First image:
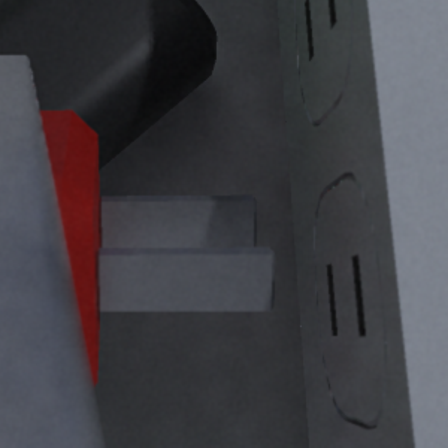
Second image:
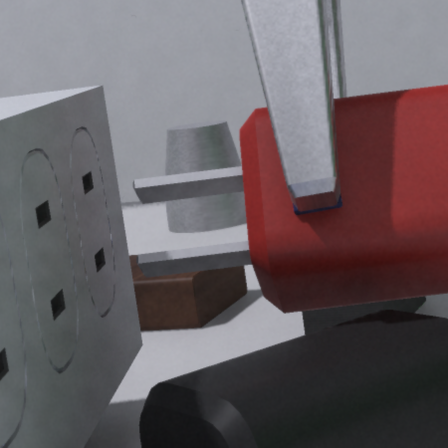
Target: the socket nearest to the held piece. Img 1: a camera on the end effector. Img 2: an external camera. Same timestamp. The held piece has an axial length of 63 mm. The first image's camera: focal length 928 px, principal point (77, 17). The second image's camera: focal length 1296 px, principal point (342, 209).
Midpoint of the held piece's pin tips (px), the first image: (264, 249)
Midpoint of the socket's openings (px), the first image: (344, 297)
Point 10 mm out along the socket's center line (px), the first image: (248, 297)
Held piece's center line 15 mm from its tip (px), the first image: (126, 250)
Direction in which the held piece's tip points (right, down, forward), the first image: [1.00, -0.02, -0.05]
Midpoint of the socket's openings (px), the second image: (94, 221)
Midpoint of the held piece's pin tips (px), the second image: (138, 228)
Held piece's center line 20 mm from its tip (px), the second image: (264, 213)
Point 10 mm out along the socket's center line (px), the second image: (155, 213)
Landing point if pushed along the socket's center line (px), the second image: (89, 235)
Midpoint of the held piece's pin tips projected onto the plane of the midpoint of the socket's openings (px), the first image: (337, 249)

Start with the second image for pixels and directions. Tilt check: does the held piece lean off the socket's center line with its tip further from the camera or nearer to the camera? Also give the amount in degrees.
0 degrees

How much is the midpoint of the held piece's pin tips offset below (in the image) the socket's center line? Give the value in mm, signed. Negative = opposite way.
+2.1

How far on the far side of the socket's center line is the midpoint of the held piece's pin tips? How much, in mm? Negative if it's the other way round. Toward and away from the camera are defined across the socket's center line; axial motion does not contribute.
-4.8

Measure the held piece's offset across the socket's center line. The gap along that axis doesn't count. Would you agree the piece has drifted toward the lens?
Yes

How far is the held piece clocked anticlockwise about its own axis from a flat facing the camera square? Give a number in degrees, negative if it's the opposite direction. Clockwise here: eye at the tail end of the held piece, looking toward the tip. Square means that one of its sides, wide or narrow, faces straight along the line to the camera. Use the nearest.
-23

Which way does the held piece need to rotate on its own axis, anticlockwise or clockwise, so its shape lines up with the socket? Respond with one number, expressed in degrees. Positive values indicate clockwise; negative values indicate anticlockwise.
-32
